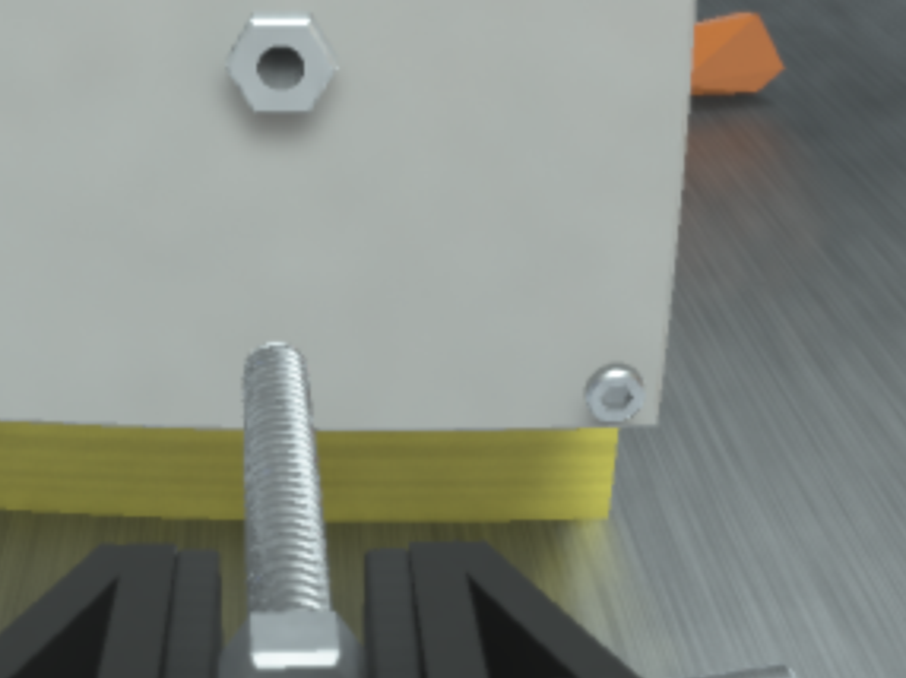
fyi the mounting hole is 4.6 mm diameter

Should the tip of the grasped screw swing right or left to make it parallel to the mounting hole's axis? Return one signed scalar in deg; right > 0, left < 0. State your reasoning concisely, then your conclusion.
Tip at (275, 368)
20 mm back along its center line: (286, 563)
If it were straight, that would be at (253, 571)
The difference has a component of 31.5 px right
At about 20.76 px/mm, that's 31.5 / 20.76 = 1.5 mm
Its tail end leans asin(1.5 / 20) = 4° that way, so its tip points left
So: +4

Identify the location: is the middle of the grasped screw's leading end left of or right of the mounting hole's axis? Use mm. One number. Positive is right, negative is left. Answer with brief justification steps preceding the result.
Tip at (275, 368), mounting hole at (280, 68)
Gap along the axis ≈ 57.0 mm
Pushed straight in, it lands at (304, 68)
Its miss has a component of 23.2 px right
Scale that way ≈ 10.41 px/mm
Offset = 23.2 / 10.41 = 2.2 mm
So: +2.2

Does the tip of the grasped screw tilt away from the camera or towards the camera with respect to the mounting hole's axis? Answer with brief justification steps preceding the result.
If it were straight, the grasped screw would be seen about 30° from end-on
It's seen about 29° from end-on
Its tail end leans 30 - 29 = 1° towards the camera, so its tip points away from the camera
So: away

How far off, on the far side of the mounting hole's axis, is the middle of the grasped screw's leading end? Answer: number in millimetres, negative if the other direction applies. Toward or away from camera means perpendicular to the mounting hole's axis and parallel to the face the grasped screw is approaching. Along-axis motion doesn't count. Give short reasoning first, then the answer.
Tip at (275, 368), mounting hole at (280, 68)
Gap along the axis ≈ 57.0 mm
Pushed straight in, it lands at (304, 68)
Its miss has a component of 2.7 px towards the camera
Scale that way ≈ 9.87 px/mm
Offset = 2.7 / 9.87 = 0.3 mm
So: -0.3

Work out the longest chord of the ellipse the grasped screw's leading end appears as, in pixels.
64 px

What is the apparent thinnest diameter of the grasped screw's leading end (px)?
55 px

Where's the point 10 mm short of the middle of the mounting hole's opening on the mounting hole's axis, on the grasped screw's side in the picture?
(275, 103)

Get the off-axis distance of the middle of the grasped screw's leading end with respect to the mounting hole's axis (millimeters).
2.2 mm
